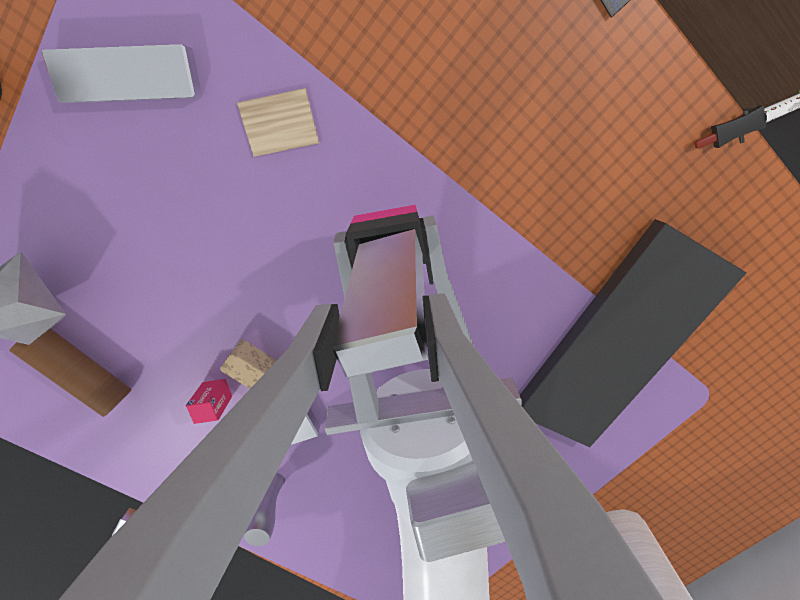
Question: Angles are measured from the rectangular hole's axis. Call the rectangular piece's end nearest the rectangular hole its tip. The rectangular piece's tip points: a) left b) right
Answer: b
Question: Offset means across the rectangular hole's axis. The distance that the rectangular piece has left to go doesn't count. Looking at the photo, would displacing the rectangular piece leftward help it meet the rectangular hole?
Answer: Yes
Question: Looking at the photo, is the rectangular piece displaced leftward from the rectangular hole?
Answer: No
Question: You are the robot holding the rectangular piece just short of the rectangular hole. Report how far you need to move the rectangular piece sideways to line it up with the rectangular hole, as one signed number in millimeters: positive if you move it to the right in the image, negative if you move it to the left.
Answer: -1.9 mm
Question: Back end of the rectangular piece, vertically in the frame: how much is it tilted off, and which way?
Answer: 8°, down
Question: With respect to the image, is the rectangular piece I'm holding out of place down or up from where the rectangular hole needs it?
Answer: up
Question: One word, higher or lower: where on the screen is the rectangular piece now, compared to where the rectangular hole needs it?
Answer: higher
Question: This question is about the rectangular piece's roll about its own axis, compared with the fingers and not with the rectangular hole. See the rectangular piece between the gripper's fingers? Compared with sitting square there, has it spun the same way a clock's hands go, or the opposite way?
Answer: It has spun the opposite way to a clock's hands, by 11°.
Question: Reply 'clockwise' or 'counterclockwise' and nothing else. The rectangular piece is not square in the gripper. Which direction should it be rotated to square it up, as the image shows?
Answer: clockwise
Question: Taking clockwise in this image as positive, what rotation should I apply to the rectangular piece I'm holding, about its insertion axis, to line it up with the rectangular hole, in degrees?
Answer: +7°
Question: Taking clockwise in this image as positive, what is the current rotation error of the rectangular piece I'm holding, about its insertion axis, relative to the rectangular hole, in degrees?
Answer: -7°
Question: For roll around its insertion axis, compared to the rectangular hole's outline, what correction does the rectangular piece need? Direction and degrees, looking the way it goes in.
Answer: Clockwise 7°
